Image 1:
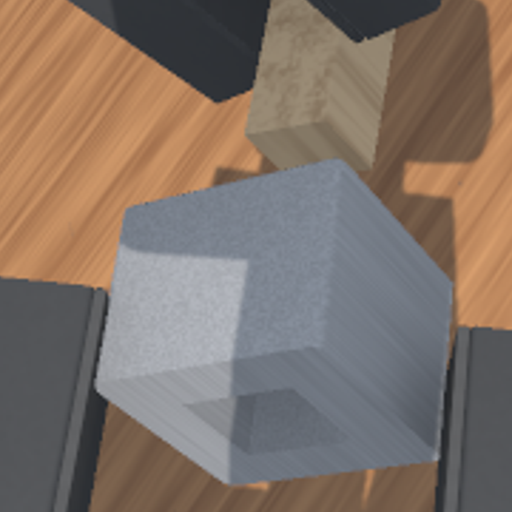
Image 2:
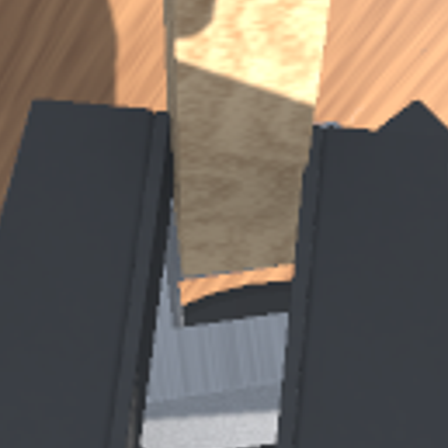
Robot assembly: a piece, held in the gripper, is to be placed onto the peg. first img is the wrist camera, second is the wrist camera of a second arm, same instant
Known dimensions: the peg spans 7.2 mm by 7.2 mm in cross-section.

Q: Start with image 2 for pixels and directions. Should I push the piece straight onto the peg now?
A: Not yet. Swing the piece's back end 5° left, pivoting on its leading end. Then slide it straight on.
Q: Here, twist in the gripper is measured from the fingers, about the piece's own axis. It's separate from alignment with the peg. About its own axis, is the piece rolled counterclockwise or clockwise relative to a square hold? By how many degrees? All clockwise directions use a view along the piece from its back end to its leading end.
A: counterclockwise, 31°
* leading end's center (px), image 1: (291, 245)
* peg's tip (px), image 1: (308, 152)
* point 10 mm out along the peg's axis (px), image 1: (287, 269)
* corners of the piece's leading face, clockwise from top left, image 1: (119, 206), (341, 153), (457, 284), (250, 321)
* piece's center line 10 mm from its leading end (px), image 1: (276, 365)
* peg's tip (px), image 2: (231, 218)
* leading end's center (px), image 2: (229, 258)
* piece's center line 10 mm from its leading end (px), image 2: (240, 307)
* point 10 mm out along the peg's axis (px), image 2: (229, 268)
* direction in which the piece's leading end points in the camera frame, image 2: [-0.09, -0.39, -0.92]
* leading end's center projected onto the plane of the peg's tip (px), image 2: (231, 217)
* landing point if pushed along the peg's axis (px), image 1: (308, 152)
